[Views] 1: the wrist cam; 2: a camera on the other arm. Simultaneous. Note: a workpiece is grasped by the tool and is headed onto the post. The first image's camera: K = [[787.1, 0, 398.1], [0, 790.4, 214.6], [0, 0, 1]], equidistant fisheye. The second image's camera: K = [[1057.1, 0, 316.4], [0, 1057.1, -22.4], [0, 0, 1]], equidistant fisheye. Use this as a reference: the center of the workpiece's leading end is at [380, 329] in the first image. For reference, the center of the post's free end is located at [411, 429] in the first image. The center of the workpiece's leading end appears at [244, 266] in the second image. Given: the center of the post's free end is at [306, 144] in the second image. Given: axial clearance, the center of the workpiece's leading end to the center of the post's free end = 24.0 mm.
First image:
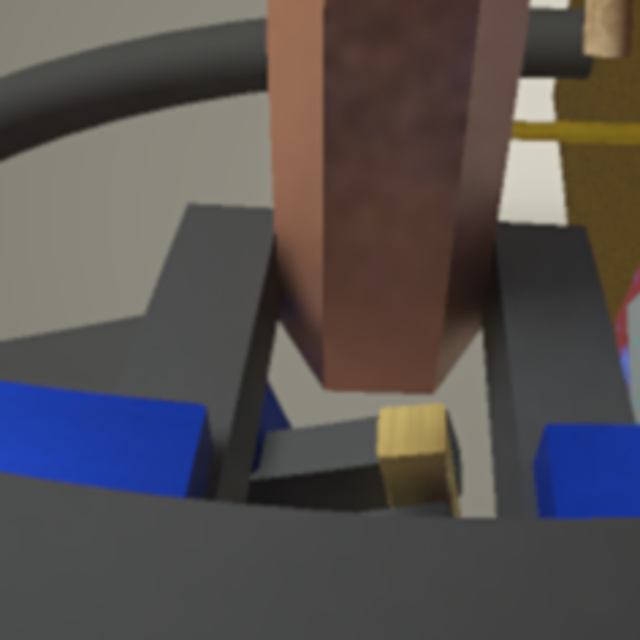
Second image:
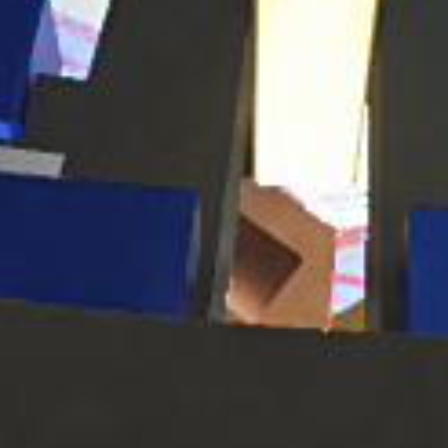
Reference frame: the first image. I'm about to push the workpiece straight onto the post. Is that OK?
No. Tilt the workpiece's rear end 11° to the left and 6° away from the viewer, pivoting on its leading end. Twist it 31° clockwise, as seen from its rear end. Move the workpiece 1.3 mm to the right and 5.9 mm away from the viewer. Then push it straight on.
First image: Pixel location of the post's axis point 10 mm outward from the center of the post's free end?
[401, 379]
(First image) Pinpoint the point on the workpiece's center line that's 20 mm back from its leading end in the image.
[388, 186]
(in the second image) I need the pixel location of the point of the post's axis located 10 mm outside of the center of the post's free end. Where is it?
[302, 201]
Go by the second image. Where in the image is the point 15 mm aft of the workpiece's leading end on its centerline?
[238, 300]
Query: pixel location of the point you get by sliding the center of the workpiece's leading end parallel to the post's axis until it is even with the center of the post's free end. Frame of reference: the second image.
[242, 142]
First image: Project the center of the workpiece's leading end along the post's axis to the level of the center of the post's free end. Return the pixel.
[408, 462]
